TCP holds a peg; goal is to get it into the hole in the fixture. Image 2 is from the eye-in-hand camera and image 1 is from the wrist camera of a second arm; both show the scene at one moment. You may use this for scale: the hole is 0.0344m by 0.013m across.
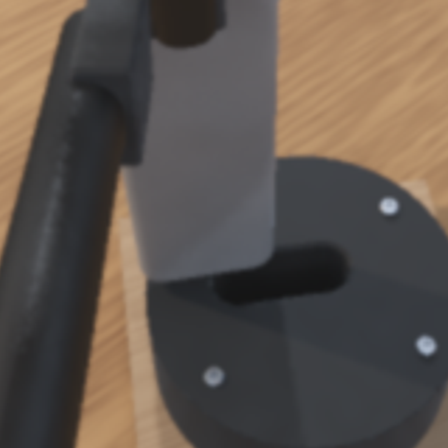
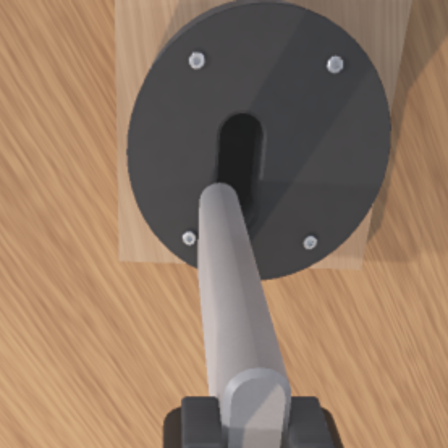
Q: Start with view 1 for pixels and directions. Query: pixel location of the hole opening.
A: (281, 273)
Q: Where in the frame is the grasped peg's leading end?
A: (206, 254)
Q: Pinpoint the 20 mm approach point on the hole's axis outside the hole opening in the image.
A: (283, 231)
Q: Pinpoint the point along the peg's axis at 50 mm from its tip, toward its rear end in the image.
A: (197, 145)
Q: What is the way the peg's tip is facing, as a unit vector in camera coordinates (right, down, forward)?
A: [0.00, 0.60, 0.80]
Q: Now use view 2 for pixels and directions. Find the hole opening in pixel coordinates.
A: (238, 175)
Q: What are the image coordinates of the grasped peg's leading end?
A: (216, 236)
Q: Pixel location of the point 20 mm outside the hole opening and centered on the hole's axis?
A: (242, 193)
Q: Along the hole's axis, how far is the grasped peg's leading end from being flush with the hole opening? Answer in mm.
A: 4 mm
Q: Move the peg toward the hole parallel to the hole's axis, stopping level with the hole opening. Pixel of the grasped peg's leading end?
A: (216, 232)
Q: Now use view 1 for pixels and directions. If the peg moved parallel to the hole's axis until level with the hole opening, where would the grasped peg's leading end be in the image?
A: (206, 262)
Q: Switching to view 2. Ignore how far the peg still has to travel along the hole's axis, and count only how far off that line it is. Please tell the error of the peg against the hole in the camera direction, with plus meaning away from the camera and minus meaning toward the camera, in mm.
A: +16 mm
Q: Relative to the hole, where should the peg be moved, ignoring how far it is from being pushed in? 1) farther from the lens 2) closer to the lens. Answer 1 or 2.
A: 2
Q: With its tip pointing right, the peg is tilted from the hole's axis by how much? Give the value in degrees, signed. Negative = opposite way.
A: -2.0
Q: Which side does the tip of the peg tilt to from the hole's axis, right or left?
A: left
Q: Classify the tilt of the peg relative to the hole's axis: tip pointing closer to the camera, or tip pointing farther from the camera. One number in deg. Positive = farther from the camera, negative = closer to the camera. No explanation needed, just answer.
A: -1.2
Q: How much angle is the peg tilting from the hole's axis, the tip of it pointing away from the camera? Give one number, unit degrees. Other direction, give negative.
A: -1.2
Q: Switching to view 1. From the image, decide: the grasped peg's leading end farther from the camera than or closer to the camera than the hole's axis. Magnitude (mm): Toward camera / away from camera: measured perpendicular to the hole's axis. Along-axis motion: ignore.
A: farther, 3 mm
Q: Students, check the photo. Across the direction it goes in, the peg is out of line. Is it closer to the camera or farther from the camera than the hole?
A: Farther
